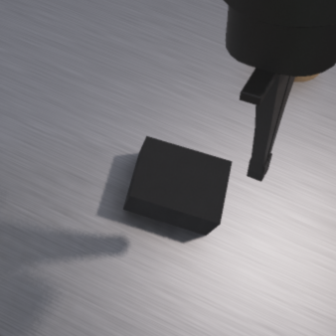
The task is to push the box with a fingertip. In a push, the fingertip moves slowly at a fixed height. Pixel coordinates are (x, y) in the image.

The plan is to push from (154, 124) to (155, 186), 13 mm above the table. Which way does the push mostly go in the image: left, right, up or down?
down

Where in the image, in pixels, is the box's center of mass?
(176, 185)

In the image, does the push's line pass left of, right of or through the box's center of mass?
Left of it

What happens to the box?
It slides, and turns counterclockwise by about 35° (seen from above).
